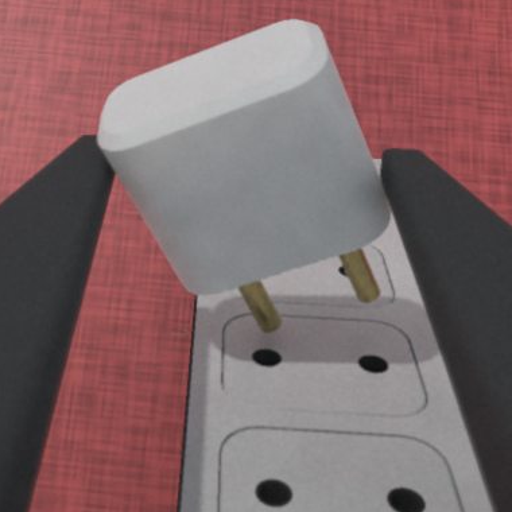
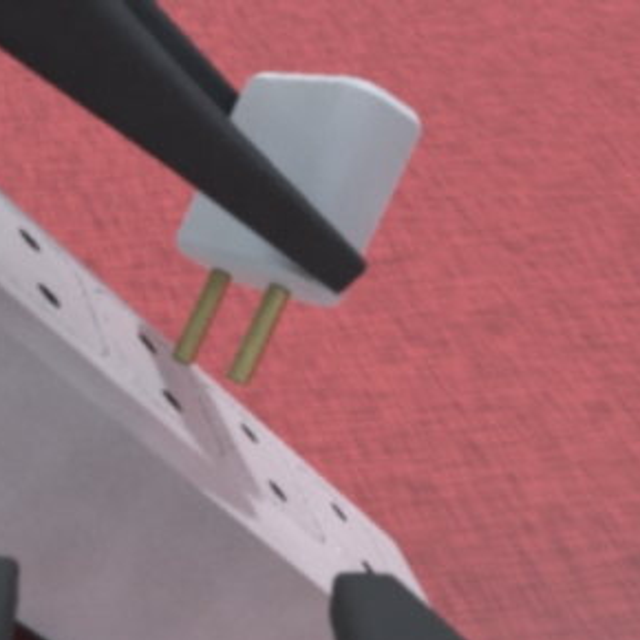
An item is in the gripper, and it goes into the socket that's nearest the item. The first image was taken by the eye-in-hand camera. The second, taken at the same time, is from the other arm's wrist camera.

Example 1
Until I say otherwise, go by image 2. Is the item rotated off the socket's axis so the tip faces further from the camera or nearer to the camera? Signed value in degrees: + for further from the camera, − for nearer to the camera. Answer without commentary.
-13.9
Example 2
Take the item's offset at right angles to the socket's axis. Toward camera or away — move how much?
4.0 mm toward the camera.
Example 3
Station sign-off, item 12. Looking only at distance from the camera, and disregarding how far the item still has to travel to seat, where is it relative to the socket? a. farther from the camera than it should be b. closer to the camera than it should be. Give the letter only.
a
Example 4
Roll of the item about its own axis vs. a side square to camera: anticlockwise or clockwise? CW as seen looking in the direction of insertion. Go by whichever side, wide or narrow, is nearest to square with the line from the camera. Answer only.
Anticlockwise
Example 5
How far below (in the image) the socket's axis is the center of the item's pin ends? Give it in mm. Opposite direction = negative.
6.0
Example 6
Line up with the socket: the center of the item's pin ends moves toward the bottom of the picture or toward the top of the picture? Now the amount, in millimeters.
6.0 mm up
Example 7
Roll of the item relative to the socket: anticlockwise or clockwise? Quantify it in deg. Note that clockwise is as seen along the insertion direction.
0.7° anticlockwise
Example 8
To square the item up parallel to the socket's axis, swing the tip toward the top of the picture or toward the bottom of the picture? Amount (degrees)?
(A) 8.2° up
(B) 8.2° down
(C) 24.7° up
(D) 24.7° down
C
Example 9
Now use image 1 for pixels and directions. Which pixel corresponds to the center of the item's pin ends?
[319, 310]
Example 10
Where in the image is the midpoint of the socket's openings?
[319, 360]
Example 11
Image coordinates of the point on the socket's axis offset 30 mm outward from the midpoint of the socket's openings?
[335, 210]
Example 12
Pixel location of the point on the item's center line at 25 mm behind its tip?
[272, 213]
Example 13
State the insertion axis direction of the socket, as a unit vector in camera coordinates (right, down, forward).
[-0.03, 0.93, 0.35]
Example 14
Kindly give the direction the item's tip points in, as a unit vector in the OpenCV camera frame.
[0.40, 0.77, 0.50]
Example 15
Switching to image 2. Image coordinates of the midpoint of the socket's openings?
[159, 371]
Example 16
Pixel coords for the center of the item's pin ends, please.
[207, 372]
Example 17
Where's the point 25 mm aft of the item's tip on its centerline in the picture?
[265, 246]
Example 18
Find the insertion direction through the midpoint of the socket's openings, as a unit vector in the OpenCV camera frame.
[-0.72, 0.61, 0.33]
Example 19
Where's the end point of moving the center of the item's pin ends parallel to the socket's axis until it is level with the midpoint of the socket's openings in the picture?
[183, 392]
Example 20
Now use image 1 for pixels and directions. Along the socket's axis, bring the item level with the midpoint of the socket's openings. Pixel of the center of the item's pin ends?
[317, 337]
